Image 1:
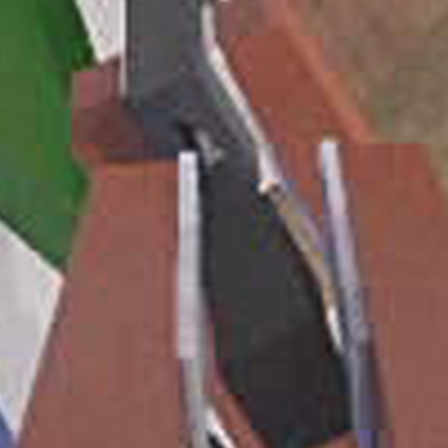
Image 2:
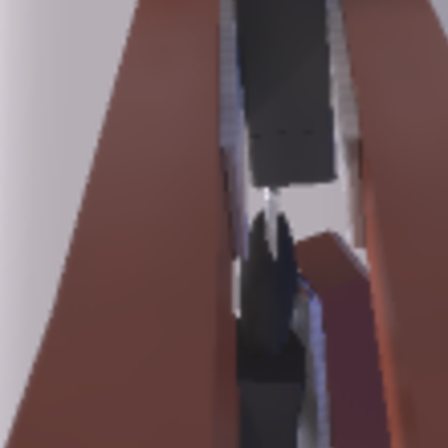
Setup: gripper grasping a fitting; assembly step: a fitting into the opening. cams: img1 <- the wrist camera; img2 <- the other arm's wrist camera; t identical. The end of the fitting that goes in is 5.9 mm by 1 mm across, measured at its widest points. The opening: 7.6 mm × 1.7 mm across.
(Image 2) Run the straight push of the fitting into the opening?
Not yet. Swing the fitting's back end 6° right, pivoting on its tip. Move the fitting 2 mm right and 1 mm closer to the camera. Then slide it straight in.
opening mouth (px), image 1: (195, 146)
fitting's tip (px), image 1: (213, 152)
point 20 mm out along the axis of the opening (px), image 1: (204, 262)
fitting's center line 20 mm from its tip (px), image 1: (249, 259)
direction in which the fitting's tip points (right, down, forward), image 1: [-0.18, -0.44, 0.88]
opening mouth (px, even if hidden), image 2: (291, 146)
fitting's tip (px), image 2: (272, 178)
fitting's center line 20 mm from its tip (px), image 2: (264, 344)
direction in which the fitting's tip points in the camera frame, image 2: [0.05, -0.89, -0.46]
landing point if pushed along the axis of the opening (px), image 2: (269, 145)
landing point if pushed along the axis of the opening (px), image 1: (211, 133)
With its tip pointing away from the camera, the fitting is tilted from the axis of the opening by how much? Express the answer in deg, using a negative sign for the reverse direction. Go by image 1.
3
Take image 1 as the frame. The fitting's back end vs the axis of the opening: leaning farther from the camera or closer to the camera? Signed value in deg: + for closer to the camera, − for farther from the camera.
3
